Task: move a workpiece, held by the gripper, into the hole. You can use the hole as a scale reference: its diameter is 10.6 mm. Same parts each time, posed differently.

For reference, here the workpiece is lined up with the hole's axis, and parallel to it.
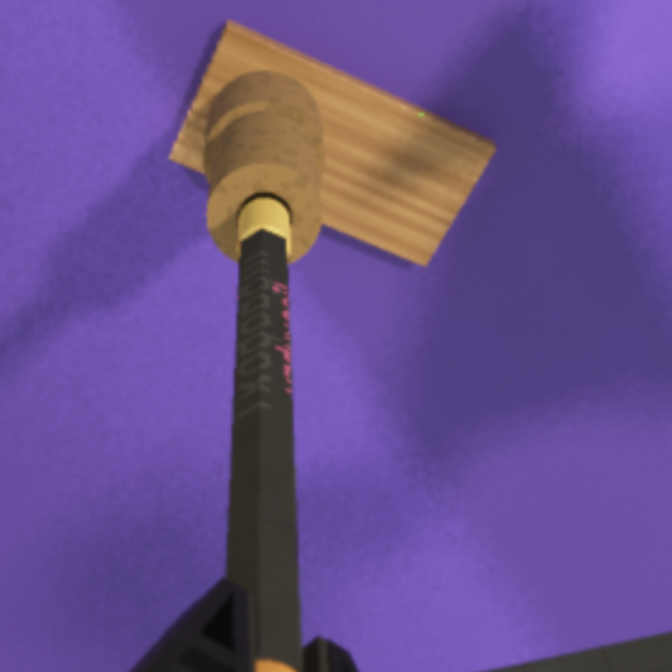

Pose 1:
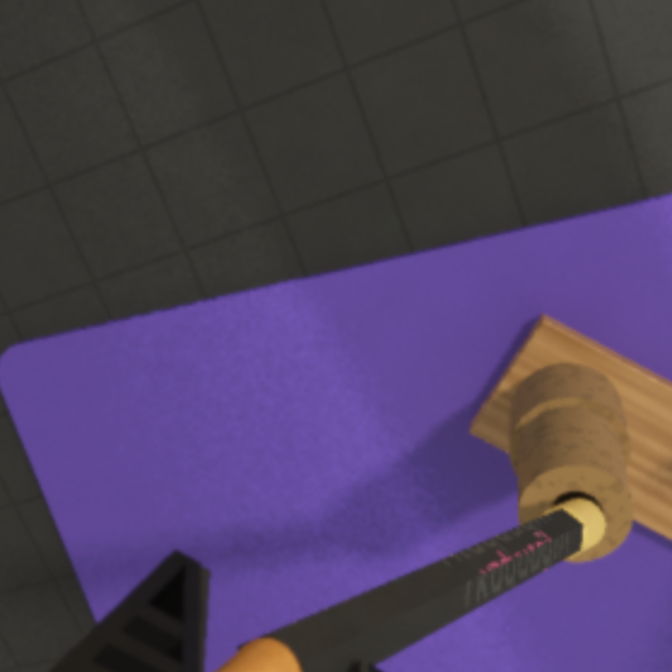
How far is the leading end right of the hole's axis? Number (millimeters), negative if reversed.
+1.2
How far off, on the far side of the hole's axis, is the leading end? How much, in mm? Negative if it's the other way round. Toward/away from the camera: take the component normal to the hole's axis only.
-0.9
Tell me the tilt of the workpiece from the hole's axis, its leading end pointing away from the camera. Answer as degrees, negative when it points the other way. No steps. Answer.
+23
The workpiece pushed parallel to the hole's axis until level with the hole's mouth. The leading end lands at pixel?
(580, 510)
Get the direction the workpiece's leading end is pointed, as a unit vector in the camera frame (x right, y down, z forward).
[0.54, -0.05, 0.84]

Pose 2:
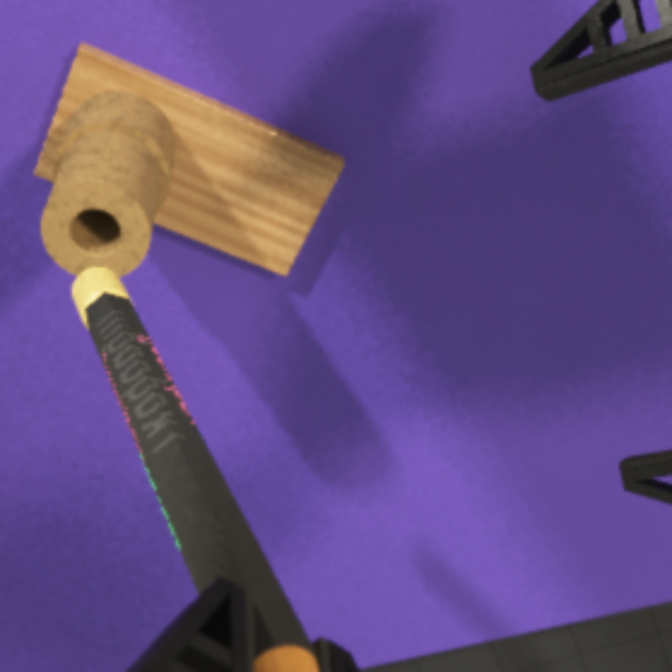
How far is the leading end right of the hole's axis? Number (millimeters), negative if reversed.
+3.2
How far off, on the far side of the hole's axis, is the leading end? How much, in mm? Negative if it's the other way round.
+3.4
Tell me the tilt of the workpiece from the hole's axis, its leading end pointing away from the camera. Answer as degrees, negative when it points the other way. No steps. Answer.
+12
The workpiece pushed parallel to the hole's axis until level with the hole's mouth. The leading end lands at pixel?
(106, 251)
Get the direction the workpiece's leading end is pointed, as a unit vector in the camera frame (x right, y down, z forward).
[-0.30, -0.44, 0.85]
